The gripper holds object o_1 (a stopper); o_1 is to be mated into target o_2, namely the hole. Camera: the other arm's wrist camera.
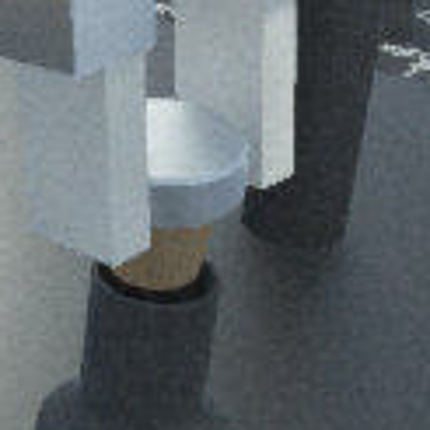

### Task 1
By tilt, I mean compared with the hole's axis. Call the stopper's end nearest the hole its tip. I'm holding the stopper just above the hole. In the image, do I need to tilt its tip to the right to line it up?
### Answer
No
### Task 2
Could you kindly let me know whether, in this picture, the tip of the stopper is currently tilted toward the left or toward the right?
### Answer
The tip is tilted toward the right.
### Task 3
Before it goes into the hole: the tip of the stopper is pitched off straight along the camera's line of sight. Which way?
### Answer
Away from the lens
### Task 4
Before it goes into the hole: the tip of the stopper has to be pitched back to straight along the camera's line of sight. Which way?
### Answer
Toward the lens
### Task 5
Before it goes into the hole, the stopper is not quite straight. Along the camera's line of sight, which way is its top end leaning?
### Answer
Toward the camera
